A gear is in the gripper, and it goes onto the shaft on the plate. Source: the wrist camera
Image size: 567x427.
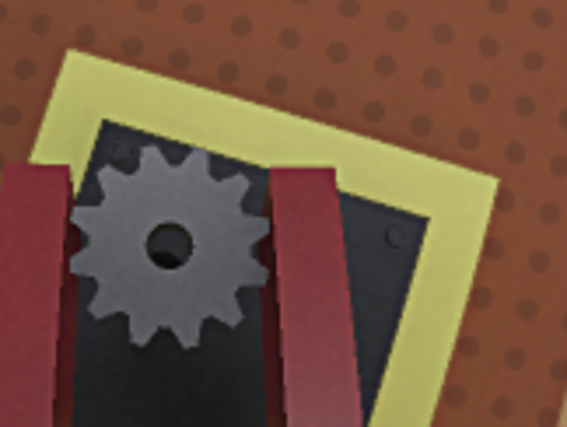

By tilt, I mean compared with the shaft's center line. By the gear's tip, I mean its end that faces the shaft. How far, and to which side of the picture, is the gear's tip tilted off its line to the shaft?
5.0° to the left
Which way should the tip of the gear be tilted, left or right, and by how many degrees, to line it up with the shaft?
Right, 5.0 degrees
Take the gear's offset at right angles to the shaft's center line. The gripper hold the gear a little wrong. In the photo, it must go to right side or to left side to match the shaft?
Left side
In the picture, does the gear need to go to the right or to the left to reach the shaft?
It needs to go to the left.
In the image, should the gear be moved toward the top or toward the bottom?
Bottom
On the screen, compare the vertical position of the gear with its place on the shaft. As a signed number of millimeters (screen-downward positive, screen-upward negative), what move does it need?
+2.4 mm
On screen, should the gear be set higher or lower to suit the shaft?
lower
